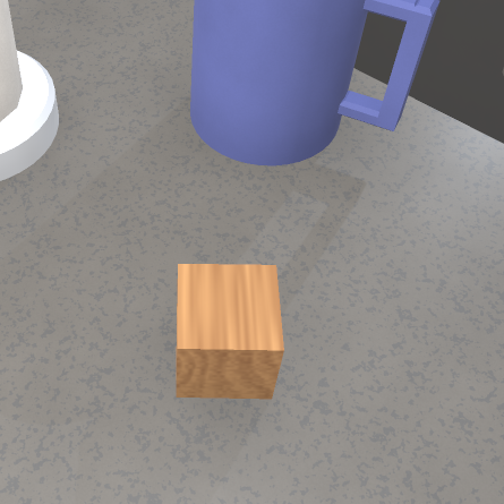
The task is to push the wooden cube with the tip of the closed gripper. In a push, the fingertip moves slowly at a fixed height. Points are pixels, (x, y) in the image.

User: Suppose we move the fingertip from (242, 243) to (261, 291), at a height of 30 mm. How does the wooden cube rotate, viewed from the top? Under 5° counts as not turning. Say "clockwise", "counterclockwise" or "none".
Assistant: clockwise

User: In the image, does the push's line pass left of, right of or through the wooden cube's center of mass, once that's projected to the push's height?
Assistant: Right of it

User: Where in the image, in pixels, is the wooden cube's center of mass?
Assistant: (225, 332)

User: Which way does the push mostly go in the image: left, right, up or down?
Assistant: down
